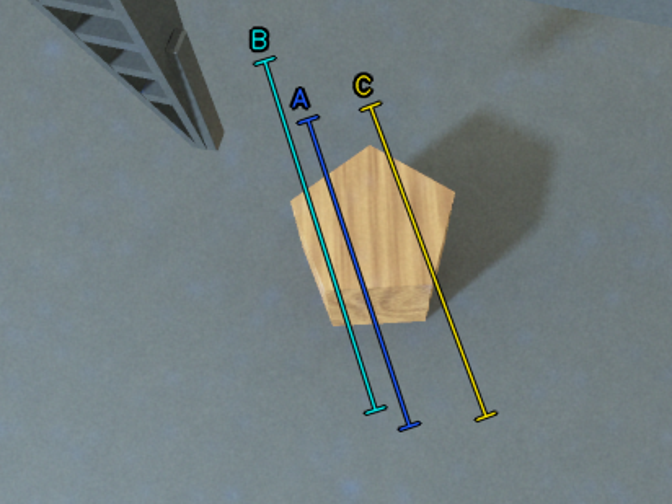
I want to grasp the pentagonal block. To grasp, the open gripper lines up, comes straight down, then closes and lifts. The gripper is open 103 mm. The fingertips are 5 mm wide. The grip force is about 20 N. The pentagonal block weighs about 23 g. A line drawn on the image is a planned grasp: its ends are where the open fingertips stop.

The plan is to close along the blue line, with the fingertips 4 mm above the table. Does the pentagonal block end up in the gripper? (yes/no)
yes
